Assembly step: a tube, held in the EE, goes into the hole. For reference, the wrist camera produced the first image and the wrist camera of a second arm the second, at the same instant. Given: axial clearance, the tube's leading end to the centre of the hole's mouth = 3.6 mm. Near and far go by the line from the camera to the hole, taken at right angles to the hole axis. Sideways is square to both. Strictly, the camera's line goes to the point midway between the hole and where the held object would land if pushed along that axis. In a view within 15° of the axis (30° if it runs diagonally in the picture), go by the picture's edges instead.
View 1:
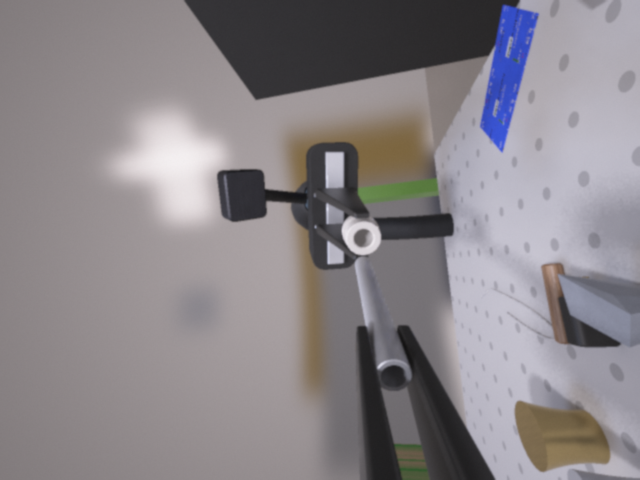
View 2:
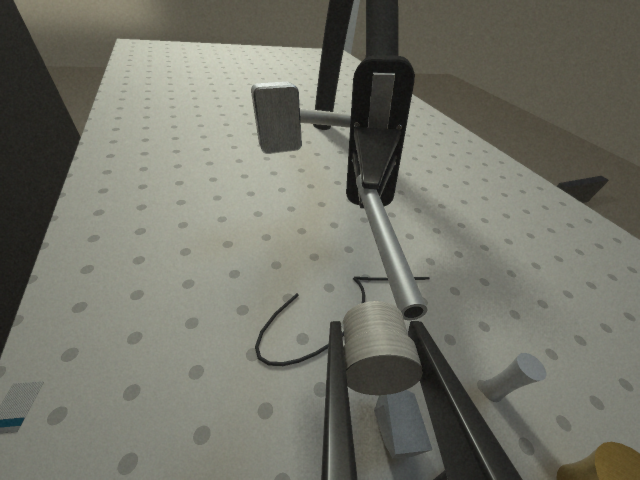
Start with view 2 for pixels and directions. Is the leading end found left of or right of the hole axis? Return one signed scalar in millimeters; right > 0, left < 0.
17.2
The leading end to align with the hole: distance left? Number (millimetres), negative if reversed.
17.2
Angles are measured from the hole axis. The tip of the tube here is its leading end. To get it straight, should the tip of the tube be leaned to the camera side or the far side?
Lean it 4° to the camera side.
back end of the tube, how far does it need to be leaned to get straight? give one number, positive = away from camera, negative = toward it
+4°
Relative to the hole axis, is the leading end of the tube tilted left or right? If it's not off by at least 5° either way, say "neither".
neither
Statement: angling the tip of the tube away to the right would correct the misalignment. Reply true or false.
false
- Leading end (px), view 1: (363, 264)
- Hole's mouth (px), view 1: (363, 238)
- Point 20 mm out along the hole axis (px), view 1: (368, 247)
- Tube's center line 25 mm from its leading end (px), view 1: (366, 276)
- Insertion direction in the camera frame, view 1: [0.01, -0.29, 0.96]
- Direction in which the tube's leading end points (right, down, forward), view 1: [0.06, -0.22, 0.97]
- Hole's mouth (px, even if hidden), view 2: (372, 320)
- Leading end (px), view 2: (413, 312)
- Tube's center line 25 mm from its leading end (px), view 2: (397, 269)
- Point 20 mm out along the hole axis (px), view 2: (366, 285)
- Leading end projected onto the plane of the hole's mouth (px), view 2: (415, 319)
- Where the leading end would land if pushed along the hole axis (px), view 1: (362, 262)
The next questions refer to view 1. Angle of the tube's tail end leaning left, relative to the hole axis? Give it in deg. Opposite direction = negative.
1
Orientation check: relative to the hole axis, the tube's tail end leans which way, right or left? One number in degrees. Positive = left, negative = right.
1
